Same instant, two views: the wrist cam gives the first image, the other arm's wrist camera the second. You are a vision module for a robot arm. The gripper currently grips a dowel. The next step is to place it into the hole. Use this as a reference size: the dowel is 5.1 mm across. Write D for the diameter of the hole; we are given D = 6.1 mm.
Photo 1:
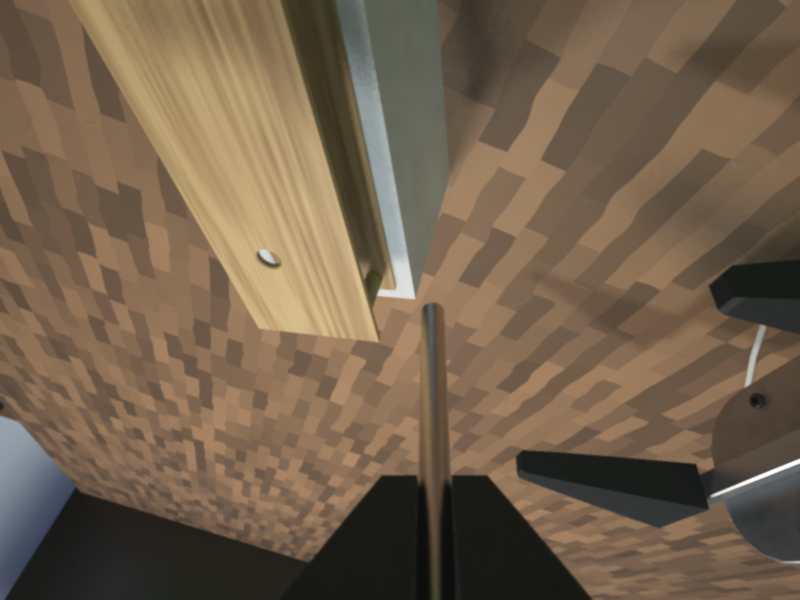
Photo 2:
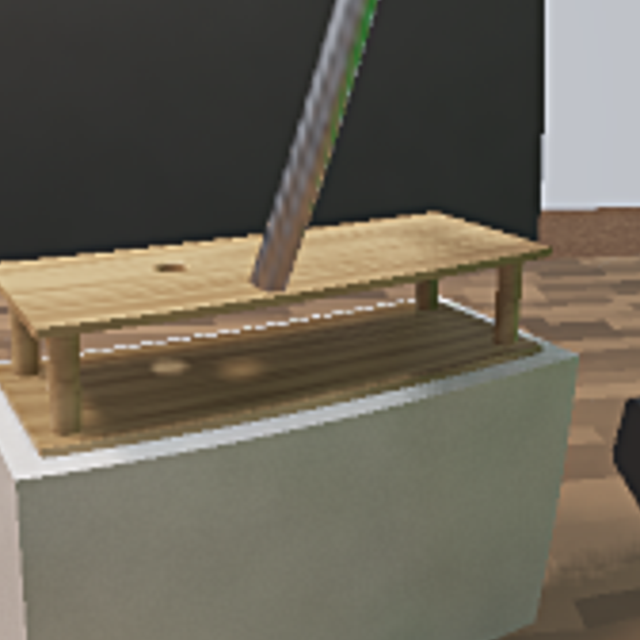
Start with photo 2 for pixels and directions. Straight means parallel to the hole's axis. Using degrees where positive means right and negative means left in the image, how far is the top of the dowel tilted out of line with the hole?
16.4°

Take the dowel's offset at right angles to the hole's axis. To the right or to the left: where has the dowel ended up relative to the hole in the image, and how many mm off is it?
To the right, 14.5 mm

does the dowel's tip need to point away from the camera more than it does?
no

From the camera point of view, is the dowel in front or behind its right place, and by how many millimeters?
In front, 39.7 mm

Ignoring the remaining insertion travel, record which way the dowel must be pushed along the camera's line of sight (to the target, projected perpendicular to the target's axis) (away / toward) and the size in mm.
Away, 39.7 mm
